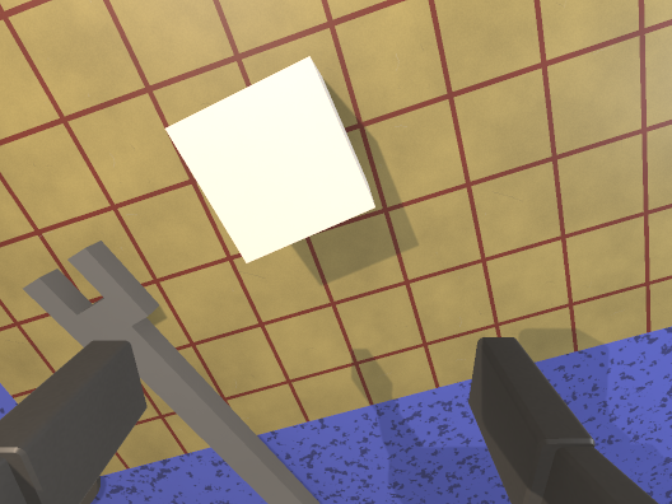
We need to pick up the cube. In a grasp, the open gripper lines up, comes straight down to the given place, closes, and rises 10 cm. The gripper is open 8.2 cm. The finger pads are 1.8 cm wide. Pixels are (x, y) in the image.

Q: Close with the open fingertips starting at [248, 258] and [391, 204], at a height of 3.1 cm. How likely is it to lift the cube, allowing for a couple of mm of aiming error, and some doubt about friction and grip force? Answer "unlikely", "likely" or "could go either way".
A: could go either way
